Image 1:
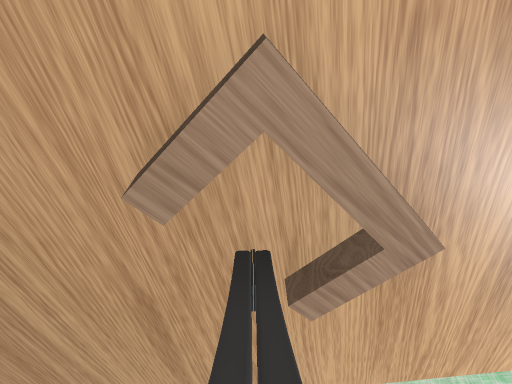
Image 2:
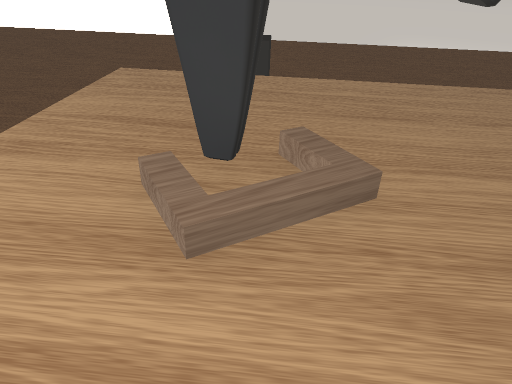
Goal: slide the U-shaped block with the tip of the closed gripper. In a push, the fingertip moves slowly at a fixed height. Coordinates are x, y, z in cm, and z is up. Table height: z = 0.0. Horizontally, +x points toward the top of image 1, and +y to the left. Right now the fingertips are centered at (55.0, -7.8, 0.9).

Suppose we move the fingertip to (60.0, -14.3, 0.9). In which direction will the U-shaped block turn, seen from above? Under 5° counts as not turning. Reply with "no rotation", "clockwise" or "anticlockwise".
anticlockwise

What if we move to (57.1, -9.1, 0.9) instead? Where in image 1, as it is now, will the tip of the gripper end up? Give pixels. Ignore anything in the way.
(286, 221)
